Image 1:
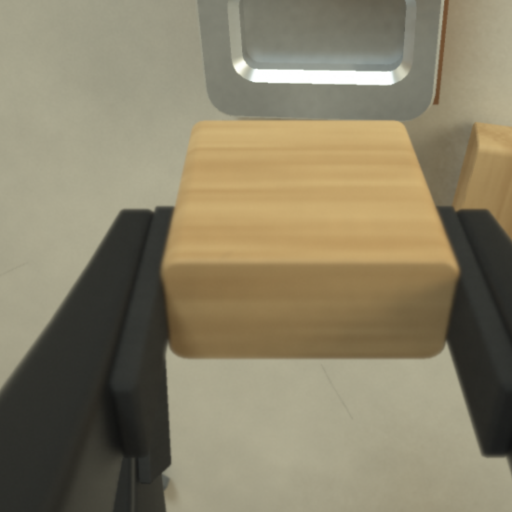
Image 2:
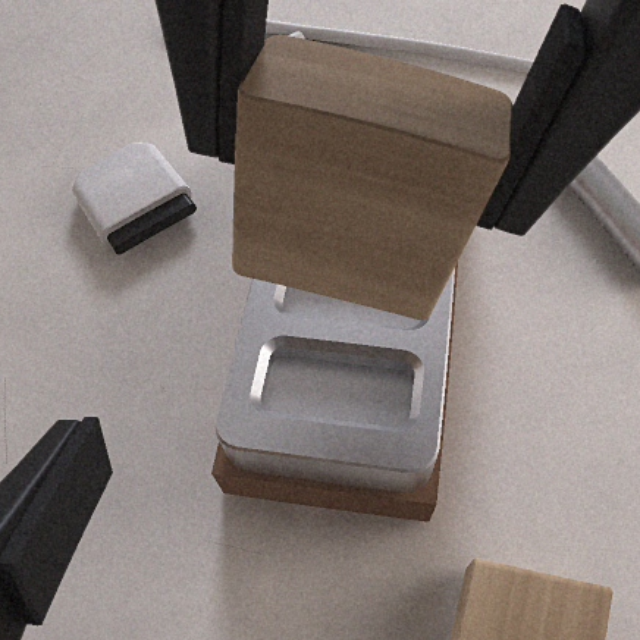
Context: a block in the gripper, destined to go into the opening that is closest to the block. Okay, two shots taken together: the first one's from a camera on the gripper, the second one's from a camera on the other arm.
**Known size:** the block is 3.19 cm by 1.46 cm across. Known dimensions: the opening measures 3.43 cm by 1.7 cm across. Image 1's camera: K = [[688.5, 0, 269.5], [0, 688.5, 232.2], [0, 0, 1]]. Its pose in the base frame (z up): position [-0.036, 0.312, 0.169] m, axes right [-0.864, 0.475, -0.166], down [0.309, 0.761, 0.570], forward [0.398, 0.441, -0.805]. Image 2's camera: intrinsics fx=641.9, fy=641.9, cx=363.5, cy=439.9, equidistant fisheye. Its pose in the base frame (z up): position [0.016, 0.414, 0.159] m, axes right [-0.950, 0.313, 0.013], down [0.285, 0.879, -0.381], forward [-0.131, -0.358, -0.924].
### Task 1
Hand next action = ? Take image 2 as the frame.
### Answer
Swing the block's tail end 9.6 degrees to the left, pivoting on its leading end. Turn it 2.7 degrees anticlockwise, as seen from its tail end. Shift the block 1.1 mm to the left and 3.6 mm further from the camera. Then push it straight in.
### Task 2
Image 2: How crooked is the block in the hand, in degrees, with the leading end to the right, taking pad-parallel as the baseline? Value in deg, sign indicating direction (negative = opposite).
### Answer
0.0
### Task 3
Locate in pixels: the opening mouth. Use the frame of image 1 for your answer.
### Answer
[320, 35]
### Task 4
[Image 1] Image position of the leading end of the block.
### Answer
[297, 163]
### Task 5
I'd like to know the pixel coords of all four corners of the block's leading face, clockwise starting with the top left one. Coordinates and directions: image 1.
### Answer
[190, 119], [407, 119], [397, 204], [196, 204]
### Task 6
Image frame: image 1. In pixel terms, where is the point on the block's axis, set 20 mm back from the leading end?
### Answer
[303, 237]
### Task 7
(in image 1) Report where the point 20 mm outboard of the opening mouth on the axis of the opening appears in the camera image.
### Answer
[308, 72]
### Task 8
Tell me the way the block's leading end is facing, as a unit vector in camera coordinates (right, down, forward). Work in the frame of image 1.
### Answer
[0.00, -0.56, 0.83]
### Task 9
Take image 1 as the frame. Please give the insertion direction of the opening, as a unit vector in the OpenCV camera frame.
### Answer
[0.17, -0.57, 0.80]
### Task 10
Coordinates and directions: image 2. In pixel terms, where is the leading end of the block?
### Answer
[338, 262]
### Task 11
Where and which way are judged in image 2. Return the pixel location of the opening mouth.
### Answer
[337, 381]
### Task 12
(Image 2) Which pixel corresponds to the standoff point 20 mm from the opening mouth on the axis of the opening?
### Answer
[335, 335]
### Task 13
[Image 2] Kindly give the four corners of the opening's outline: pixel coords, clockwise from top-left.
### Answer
[271, 341], [416, 359], [409, 425], [256, 405]
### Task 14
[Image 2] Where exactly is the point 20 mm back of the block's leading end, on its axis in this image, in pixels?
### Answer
[361, 174]
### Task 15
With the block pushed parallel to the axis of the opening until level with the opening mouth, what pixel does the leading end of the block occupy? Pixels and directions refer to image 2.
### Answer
[343, 395]
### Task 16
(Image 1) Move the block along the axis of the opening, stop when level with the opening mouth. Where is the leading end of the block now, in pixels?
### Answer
[328, 51]
